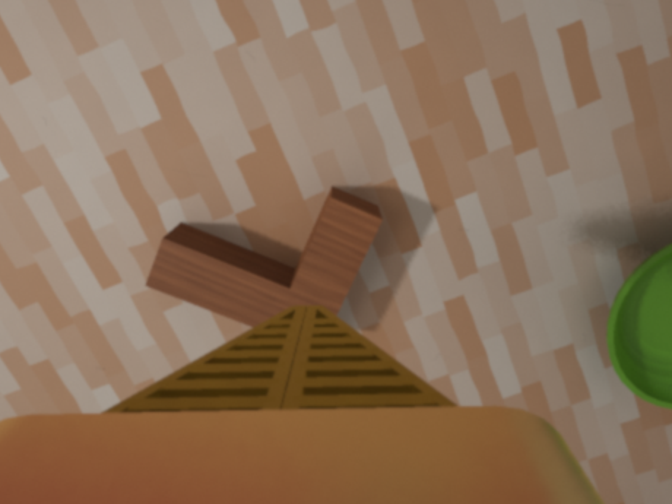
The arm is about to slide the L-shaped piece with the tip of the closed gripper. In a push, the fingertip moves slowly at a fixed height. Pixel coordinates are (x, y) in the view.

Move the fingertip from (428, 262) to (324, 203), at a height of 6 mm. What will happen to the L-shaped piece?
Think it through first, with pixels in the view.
In the view, it goes mostly left.
The center of mass is at (278, 272). Projected to the push's height, it's at (280, 267).
The push's line passes above the center of mass.
Pushing left, above the center of mass, turns it counterclockwise.
Answer: It slides, and turns counterclockwise by about 35° (seen from above).
